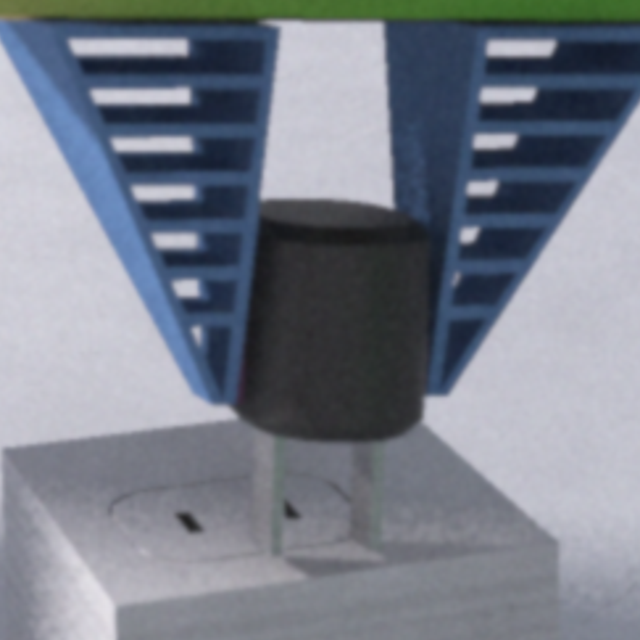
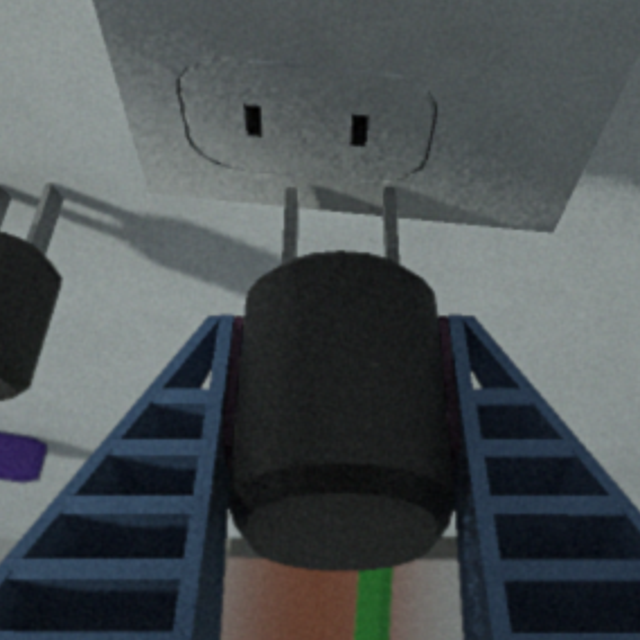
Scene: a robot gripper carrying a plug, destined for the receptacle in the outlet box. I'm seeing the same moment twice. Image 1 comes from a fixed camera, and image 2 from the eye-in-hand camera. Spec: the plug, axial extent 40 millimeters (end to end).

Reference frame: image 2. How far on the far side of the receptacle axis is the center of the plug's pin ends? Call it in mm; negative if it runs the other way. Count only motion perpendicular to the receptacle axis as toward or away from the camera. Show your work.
Image 2: tip at [340, 200], receptacle at [306, 126]
Image 1: tip at [316, 548], receptacle at [238, 515]
Let g be the gap along the axis, d the offset away from image 2's camera, and s the offset to the right in image 2
s ≈ 5.4 mm
In image 2 it looks 9.0 mm out along the axis: 0.84 g + 0.55 d - 0.02 s = 9.0
In image 1 it looks -3.9 mm out along the axis: 0.93 g - 0.36 d + 0.1 s = -3.9
Solving: g = 1.0 mm, d = 15.0 mm
=> 15.0
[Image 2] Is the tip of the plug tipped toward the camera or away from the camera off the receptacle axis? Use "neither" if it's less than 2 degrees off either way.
Away
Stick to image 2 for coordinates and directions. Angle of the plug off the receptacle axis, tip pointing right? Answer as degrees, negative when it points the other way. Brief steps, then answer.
Tip at [340, 200]
30 mm back along its center line: [341, 430]
If it were straight, that would be at [315, 440]
The difference has a component of 23.1 px right
At about 9.19 px/mm, that's 23.1 / 9.19 = 2.5 mm
Its tail end leans asin(2.5 / 30) = 5° that way, so its tip points left
=> -5
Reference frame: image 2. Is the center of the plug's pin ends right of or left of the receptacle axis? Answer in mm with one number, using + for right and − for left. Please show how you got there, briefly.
Tip at [340, 200], receptacle at [306, 126]
Gap along the axis ≈ 1.1 mm
Pushed straight in, it lands at [341, 192]
Its miss has a component of 42.7 px right
Scale that way ≈ 7.93 px/mm
Offset = 42.7 / 7.93 = 5.4 mm
=> 5.4
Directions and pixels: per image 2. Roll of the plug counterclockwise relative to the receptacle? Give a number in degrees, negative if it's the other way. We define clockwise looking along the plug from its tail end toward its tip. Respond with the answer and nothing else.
2
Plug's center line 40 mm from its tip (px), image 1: [327, 214]
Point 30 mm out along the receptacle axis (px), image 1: [235, 282]
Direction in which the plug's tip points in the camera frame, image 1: [-0.03, 1.00, 0.04]
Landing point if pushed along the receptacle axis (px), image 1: [316, 557]
